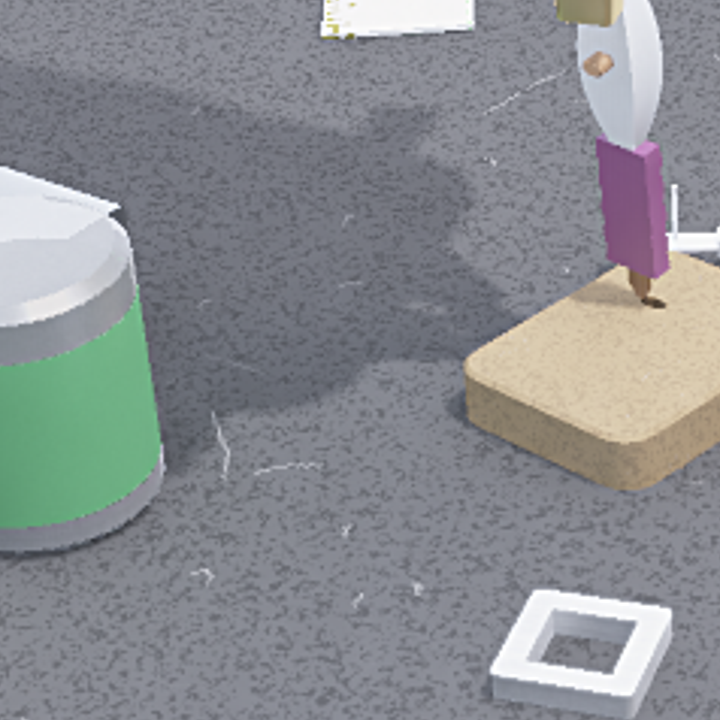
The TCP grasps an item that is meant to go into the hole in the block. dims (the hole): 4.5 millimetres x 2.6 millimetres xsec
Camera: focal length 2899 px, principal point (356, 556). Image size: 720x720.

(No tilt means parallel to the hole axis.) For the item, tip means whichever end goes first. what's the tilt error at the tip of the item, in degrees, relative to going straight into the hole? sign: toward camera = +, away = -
-7°
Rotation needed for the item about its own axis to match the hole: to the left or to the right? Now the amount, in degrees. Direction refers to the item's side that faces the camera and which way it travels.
Can't tell exactly from this view: probably between 16° left and 34° right. A closer look or another angle would help.
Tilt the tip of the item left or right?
Left
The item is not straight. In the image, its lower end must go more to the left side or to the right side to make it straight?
left
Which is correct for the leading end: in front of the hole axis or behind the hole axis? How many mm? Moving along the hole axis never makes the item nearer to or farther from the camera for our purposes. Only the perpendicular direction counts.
Behind, 1.7 mm
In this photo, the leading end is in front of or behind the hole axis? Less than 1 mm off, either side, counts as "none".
Behind
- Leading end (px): (641, 296)
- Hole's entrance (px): (654, 302)
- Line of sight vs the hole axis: 59°
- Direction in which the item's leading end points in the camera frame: [0.14, 0.73, 0.67]
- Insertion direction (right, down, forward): [0.09, 0.81, 0.58]
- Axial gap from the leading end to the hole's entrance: 0.2 mm
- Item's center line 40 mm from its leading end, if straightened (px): (632, 58)
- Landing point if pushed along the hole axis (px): (641, 297)
